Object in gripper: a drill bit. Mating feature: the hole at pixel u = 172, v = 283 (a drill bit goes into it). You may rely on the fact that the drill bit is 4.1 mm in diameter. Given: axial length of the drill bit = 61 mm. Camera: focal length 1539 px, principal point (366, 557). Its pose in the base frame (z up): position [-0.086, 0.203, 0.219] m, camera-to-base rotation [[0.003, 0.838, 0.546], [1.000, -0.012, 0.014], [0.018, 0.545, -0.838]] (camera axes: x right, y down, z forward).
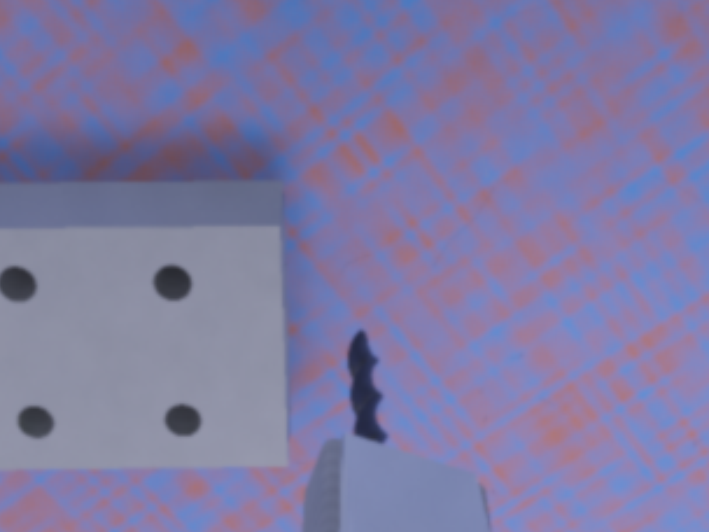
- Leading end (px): (361, 344)
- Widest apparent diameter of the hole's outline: 39 px
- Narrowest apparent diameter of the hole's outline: 36 px
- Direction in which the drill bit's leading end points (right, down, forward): [-0.04, -0.53, 0.85]
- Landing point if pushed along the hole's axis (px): (359, 275)
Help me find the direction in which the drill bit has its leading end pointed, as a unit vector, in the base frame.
[0.02, -0.03, -1.00]
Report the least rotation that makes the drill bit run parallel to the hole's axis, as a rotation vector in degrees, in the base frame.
[1, 1, 0]
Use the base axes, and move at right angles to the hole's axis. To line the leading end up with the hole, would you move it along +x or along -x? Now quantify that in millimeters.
+x, 1 mm
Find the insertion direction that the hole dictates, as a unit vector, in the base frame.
[0.00, 0.00, -1.00]
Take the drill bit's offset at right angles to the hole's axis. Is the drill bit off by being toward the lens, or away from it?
Toward the lens, 4 mm.
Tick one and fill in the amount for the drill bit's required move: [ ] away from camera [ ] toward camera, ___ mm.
Away from camera, 4 mm
